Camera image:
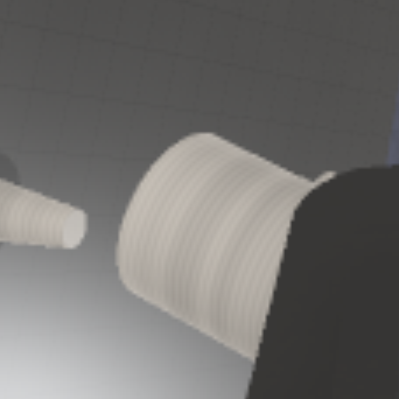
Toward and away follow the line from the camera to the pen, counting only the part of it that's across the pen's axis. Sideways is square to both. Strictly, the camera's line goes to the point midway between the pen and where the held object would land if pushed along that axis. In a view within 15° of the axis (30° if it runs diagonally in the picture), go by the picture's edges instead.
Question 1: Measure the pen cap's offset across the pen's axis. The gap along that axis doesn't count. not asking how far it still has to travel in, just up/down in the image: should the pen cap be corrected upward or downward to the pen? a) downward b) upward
a

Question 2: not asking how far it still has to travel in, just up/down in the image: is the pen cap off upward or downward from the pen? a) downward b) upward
b

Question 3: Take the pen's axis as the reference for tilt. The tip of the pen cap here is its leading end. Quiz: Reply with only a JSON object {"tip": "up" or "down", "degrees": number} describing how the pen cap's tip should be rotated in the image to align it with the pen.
{"tip": "down", "degrees": 12}

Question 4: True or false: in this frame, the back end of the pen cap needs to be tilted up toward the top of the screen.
True

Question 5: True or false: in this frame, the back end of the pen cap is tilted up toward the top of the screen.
False

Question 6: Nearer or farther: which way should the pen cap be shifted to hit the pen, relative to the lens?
Nearer

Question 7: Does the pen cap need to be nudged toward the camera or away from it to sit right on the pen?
Toward it
